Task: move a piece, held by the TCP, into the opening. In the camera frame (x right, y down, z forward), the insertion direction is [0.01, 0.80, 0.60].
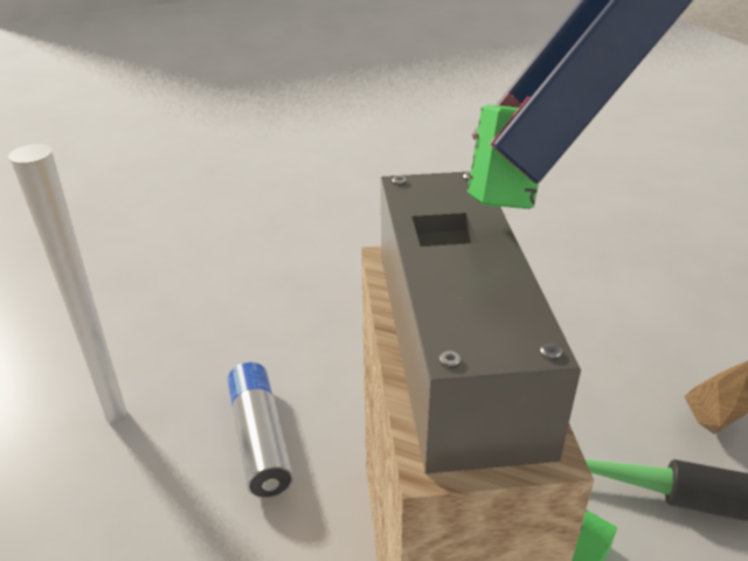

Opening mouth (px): [444, 229]
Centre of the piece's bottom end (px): [499, 202]
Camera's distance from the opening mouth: 20.7 cm
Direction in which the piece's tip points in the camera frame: [-0.12, 0.95, 0.30]
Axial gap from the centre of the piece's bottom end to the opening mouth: 7.8 mm
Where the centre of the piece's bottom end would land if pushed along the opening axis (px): [496, 225]
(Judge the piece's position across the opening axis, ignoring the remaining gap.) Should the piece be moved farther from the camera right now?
No
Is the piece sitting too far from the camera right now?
Yes
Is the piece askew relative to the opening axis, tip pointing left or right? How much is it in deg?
Left, 4.4°
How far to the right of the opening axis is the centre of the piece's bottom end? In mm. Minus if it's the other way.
15.1
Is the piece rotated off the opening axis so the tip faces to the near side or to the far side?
Near side
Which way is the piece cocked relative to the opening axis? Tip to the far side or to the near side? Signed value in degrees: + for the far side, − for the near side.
-20.0
